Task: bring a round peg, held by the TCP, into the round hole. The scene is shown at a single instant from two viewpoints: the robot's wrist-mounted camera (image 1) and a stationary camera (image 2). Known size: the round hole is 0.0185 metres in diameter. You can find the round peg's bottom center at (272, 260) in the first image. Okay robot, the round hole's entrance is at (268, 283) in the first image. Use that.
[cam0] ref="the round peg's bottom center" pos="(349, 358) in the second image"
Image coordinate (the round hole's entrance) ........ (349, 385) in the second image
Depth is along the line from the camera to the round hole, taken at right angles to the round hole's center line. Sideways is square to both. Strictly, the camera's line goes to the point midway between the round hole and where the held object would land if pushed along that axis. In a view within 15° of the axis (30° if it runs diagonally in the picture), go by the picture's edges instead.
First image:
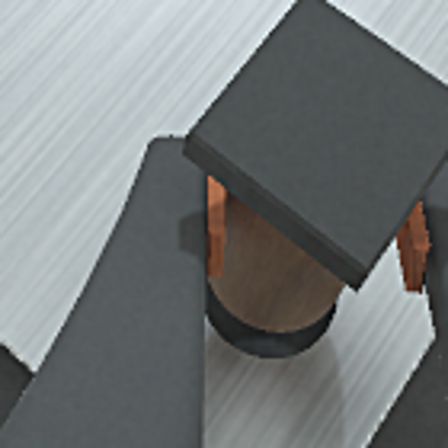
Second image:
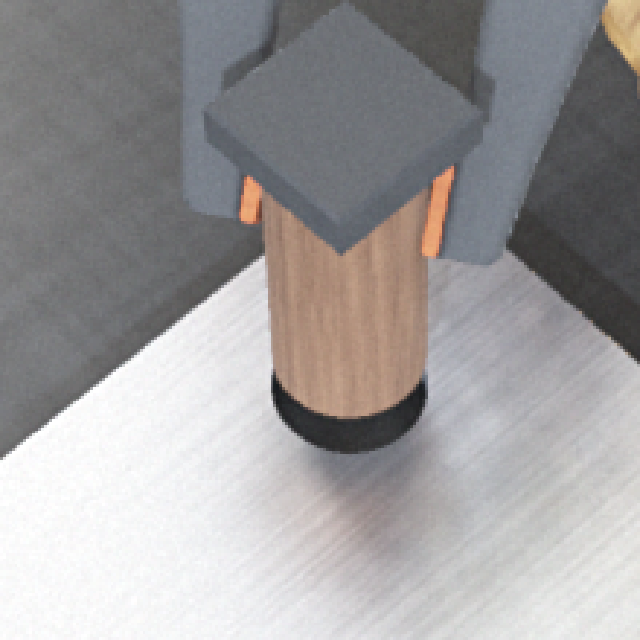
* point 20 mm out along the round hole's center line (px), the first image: (281, 236)
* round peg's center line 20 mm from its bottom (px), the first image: (295, 210)
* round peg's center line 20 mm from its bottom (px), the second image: (346, 259)
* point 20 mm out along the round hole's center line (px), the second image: (354, 291)
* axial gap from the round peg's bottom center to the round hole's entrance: 7.3 mm
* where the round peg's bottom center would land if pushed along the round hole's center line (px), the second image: (347, 391)
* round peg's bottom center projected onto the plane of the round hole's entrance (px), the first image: (268, 276)
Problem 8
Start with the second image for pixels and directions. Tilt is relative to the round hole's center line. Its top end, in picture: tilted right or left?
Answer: left
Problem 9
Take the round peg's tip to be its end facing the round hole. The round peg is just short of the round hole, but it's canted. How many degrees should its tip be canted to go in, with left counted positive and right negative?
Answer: +2°
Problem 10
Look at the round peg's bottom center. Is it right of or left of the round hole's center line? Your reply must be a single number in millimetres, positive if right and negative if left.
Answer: -0.1
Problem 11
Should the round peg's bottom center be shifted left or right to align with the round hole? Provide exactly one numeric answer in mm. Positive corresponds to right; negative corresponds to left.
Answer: 0.1
